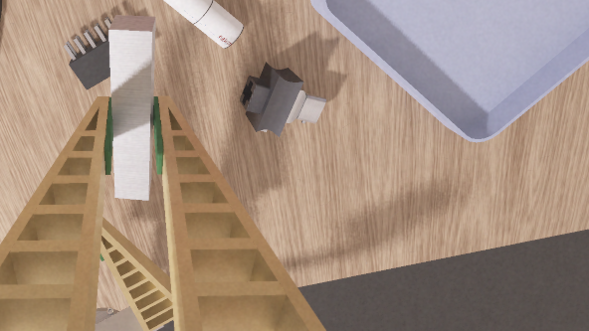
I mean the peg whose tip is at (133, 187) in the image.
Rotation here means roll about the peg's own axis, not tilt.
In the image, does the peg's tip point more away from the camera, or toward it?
Away
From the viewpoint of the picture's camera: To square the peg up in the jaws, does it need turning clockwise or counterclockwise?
Counterclockwise
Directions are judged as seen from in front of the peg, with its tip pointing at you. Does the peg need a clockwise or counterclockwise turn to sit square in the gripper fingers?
Clockwise
